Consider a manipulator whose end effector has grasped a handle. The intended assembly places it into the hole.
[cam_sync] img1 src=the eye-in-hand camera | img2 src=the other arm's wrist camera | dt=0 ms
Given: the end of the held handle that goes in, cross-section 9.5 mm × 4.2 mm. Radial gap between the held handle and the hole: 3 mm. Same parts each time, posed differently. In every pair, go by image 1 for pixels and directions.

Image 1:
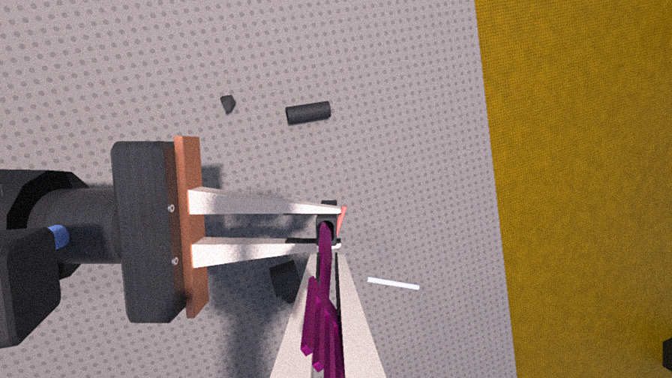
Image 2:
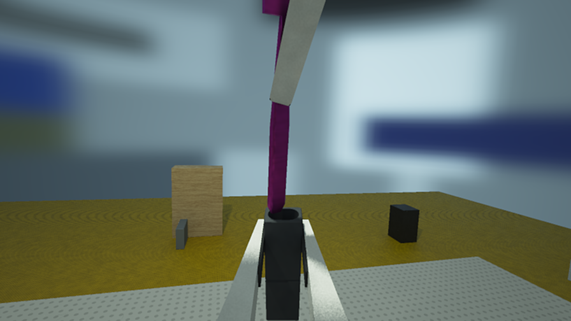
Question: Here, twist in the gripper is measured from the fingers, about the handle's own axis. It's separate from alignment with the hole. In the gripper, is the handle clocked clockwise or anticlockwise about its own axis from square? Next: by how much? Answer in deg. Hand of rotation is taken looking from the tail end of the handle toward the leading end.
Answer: 32 degrees anticlockwise

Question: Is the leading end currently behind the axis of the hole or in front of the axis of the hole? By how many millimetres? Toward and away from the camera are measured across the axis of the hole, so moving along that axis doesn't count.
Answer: 4 mm in front

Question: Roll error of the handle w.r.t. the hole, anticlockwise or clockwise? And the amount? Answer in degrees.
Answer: 32 degrees anticlockwise

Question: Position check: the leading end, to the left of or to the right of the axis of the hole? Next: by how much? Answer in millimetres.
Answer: 1 mm left

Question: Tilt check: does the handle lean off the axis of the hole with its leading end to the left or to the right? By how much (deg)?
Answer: 3 degrees left

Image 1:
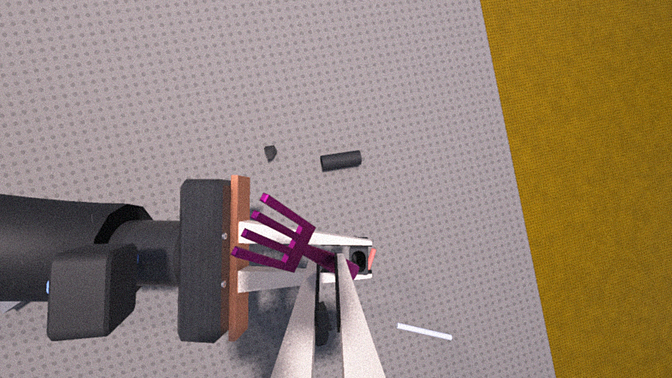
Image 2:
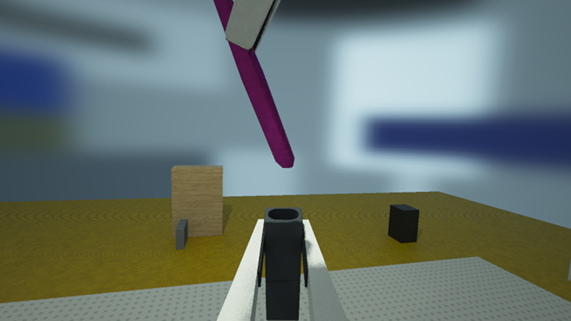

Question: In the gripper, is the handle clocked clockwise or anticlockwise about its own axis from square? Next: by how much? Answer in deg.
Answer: 27 degrees clockwise

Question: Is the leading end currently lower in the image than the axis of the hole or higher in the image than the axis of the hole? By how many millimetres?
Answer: 2 mm lower

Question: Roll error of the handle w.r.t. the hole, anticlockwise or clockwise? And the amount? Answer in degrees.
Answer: 22 degrees clockwise

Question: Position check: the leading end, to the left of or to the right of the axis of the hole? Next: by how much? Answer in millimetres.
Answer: 1 mm left

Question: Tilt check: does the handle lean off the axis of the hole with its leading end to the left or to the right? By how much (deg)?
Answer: 11 degrees right
